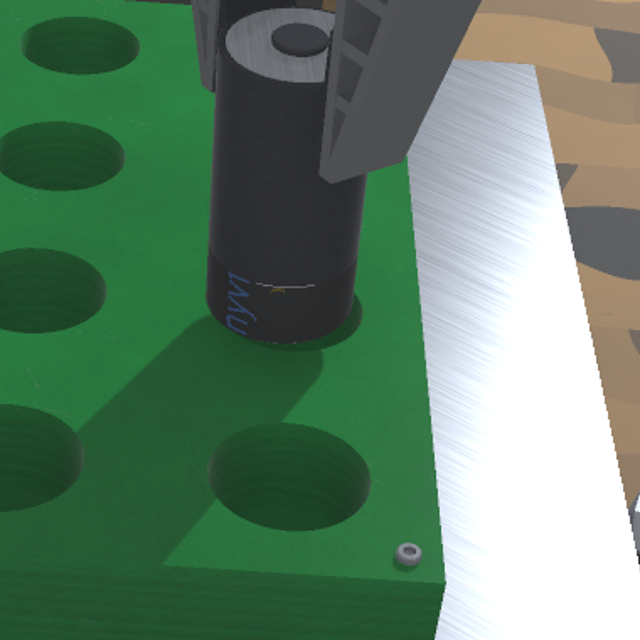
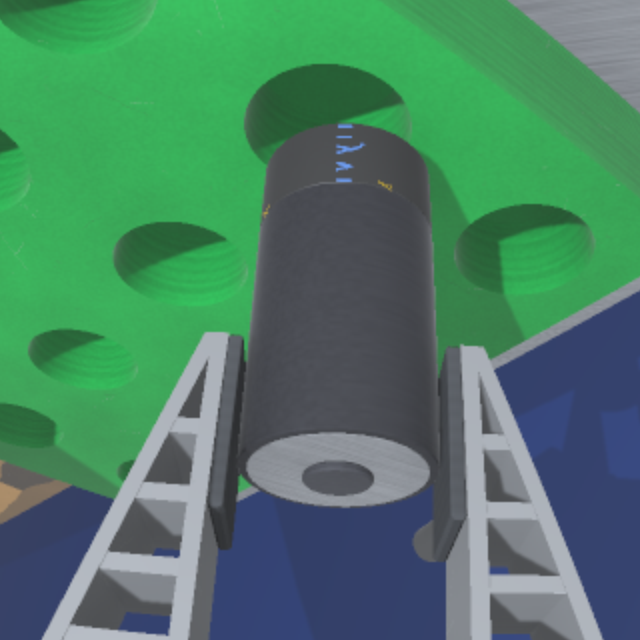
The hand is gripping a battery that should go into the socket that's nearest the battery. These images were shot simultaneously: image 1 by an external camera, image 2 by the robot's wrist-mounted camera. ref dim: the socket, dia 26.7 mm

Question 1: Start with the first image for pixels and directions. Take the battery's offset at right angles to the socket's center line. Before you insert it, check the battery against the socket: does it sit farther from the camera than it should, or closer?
Closer
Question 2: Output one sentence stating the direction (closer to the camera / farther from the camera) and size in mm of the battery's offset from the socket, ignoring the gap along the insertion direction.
The battery is 6.2 mm closer to the camera.
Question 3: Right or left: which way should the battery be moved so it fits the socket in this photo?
right
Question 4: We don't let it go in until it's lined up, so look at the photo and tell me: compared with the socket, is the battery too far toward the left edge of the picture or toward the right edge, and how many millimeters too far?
Toward the left edge, 2.1 mm
